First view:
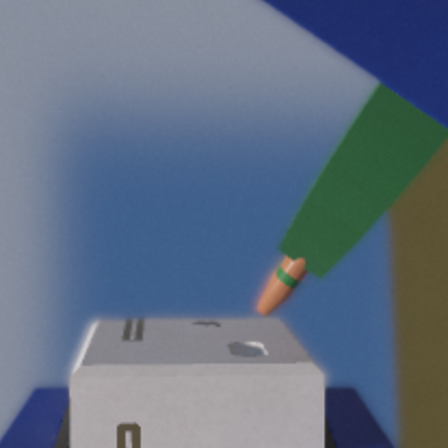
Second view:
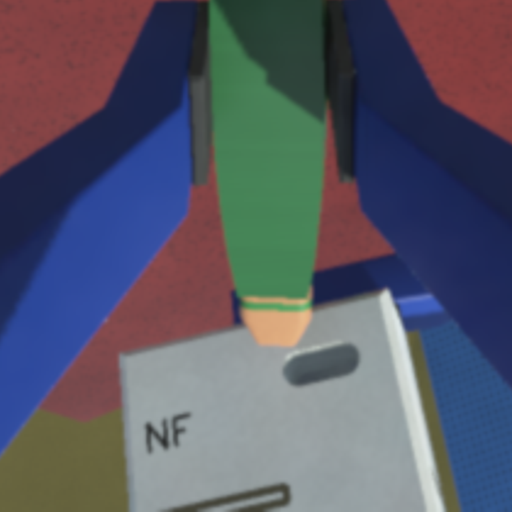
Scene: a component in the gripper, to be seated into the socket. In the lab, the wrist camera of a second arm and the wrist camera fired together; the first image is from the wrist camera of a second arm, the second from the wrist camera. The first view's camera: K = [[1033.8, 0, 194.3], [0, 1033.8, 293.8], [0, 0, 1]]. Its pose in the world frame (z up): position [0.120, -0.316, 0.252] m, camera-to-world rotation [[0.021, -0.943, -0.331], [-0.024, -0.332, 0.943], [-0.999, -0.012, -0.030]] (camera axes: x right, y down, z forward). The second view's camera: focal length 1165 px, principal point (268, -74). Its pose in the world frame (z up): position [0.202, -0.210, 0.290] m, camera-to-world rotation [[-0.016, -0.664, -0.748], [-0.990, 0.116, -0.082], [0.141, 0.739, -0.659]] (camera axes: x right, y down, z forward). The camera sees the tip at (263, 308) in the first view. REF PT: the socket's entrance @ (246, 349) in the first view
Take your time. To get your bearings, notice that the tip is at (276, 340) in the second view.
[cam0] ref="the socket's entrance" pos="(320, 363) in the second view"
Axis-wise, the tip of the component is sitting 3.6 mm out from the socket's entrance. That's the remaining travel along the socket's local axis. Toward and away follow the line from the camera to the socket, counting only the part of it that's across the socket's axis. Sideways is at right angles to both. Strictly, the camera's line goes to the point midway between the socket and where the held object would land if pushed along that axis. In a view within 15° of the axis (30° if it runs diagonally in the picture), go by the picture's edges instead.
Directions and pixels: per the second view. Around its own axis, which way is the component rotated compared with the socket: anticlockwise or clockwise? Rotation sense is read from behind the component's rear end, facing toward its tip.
Clockwise
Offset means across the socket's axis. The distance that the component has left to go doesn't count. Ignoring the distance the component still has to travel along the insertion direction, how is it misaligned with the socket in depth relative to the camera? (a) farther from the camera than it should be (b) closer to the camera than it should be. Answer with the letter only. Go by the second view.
a
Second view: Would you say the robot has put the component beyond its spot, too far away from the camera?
Yes
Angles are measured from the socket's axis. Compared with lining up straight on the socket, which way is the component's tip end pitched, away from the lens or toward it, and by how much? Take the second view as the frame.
Toward the lens, 27°
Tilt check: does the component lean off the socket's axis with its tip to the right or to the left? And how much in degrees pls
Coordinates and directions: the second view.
25° left
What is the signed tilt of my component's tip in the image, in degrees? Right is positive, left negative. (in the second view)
-25°
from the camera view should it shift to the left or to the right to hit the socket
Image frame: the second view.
to the right
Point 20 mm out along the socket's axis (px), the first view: (247, 148)
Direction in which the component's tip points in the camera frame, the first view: [-0.54, 0.77, 0.33]
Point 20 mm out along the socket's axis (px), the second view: (280, 293)
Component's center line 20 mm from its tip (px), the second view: (272, 167)
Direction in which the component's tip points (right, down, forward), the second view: [0.02, 0.96, 0.28]
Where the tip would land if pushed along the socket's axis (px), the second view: (283, 352)
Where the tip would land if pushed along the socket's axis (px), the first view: (263, 342)
